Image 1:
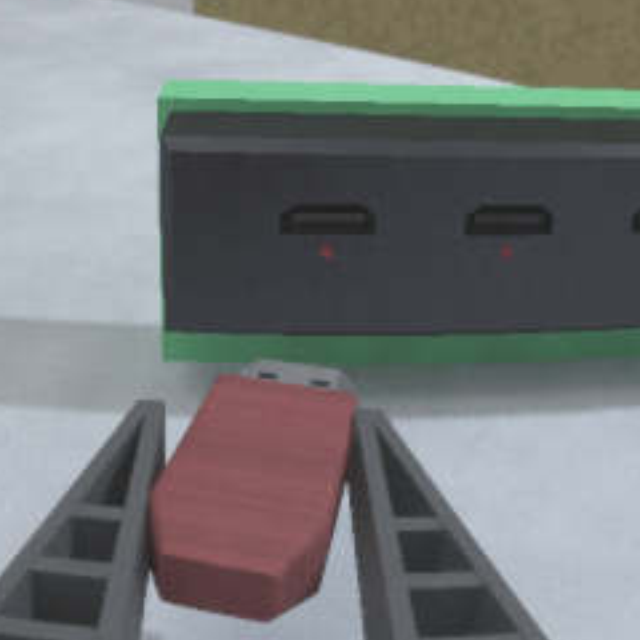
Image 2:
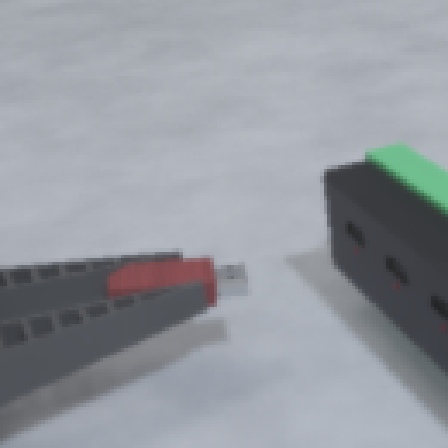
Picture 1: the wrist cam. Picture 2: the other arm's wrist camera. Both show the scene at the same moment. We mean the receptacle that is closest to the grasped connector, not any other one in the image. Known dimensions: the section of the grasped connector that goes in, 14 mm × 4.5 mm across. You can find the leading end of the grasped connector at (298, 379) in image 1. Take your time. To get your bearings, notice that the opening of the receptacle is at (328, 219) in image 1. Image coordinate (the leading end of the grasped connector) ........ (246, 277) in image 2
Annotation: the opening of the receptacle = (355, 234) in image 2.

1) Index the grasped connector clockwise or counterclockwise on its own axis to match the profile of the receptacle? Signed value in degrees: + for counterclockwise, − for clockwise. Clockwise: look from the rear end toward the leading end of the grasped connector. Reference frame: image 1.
1
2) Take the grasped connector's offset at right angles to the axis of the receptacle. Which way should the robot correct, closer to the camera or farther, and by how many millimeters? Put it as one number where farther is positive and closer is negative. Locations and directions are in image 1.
-6.5 mm
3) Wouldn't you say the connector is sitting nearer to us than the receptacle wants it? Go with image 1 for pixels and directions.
No
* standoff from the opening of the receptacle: 33.0 mm
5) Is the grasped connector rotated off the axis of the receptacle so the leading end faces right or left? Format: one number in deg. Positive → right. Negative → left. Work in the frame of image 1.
11
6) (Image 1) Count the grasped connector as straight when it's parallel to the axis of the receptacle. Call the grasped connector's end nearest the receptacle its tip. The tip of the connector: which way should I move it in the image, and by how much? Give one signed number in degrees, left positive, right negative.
11°
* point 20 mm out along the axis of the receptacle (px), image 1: (339, 278)
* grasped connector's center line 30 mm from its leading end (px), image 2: (140, 288)
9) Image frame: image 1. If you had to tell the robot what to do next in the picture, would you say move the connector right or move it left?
I'd say move it right.
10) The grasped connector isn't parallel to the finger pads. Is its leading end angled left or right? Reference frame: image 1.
right
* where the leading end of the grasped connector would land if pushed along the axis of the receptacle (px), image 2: (350, 250)
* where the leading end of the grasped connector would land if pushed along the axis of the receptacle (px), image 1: (290, 263)
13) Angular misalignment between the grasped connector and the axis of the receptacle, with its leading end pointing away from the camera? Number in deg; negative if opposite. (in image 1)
6
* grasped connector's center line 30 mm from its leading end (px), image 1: (240, 528)
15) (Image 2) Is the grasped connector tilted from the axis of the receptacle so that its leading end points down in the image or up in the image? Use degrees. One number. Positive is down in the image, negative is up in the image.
9
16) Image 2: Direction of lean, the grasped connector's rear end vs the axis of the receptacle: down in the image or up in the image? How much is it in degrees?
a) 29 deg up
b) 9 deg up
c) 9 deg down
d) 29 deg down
b
